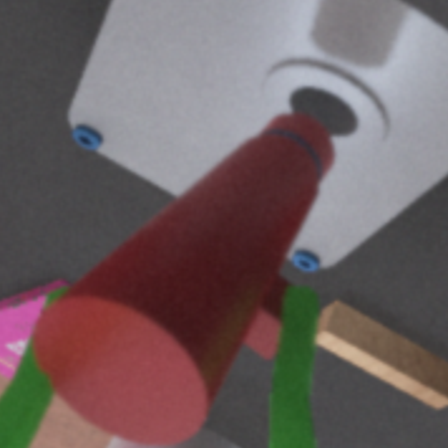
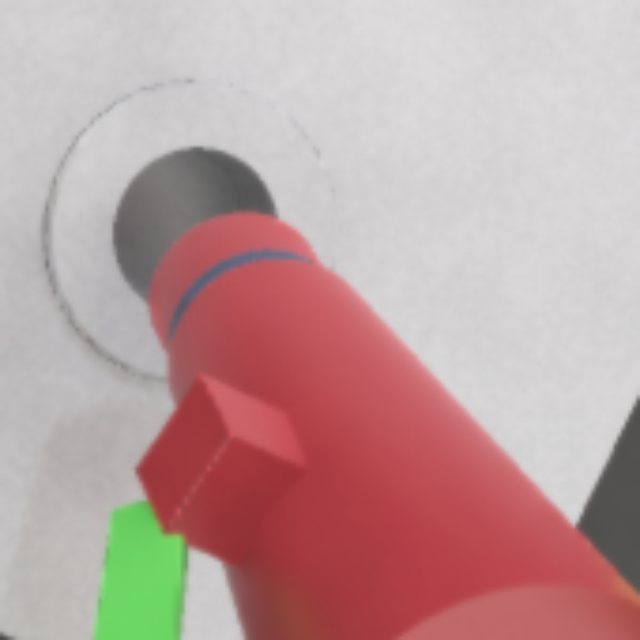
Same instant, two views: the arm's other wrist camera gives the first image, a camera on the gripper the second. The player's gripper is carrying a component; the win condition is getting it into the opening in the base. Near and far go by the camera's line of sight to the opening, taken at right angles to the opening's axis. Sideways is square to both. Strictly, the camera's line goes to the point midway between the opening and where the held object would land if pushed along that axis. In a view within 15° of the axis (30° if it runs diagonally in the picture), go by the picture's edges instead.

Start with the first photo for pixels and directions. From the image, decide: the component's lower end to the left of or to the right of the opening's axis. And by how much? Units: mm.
left, 1.1 mm

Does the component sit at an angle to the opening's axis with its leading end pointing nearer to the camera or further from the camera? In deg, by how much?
further, 21°

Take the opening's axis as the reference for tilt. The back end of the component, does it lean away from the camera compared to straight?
No

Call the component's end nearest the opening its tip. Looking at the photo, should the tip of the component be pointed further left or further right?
It should be pointed further left.

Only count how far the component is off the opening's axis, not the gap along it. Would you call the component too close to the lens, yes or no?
Yes

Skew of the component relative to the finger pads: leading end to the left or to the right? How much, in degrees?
right, 17°
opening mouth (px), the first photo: [323, 112]
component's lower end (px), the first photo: [300, 145]
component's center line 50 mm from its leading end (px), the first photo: [150, 334]
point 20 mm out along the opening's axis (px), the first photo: [279, 202]
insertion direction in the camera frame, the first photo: [0.31, -0.80, 0.52]
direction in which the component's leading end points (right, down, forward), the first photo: [0.29, -0.54, 0.79]
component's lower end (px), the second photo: [232, 289]
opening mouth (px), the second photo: [196, 233]
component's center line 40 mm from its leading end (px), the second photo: [404, 589]
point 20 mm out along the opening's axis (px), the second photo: [273, 252]
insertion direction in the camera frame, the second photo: [-0.32, -0.04, 0.95]
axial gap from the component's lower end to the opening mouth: 10.2 mm
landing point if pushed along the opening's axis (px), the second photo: [195, 277]
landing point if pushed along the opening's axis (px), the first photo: [322, 100]

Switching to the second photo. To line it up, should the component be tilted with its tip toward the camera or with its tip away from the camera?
Tilt it 7° with its tip away from the camera.

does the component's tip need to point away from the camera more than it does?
yes

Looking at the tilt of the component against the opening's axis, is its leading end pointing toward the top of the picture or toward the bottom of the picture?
up
